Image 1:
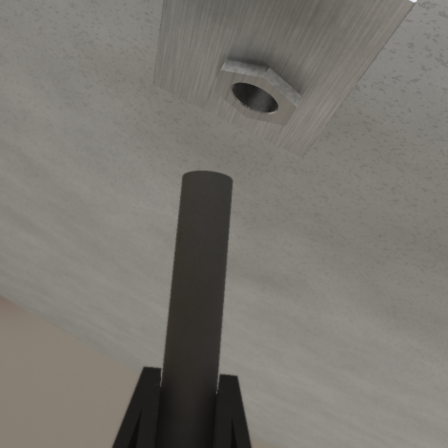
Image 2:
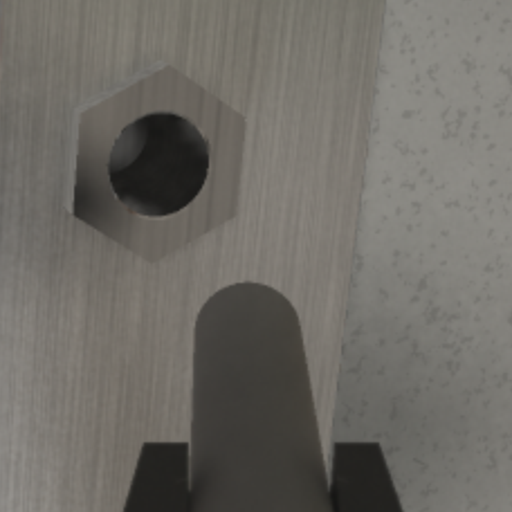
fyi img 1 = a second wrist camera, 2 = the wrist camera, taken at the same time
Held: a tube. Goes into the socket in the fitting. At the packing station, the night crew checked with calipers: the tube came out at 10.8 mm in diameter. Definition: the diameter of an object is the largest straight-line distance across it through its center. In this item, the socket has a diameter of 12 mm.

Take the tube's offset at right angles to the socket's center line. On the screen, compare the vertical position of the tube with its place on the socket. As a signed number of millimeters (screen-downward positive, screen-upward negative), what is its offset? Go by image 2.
+11.1 mm
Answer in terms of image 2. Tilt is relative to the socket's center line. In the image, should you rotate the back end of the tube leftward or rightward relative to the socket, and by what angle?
Rightward, 20.8°
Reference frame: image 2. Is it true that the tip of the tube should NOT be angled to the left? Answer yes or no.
no
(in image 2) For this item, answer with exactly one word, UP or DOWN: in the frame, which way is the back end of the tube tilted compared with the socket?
UP
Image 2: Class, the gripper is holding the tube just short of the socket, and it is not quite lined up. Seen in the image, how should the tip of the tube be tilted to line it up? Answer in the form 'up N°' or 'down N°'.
up 2.3°
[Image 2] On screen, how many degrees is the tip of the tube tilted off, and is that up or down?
2.3°, down
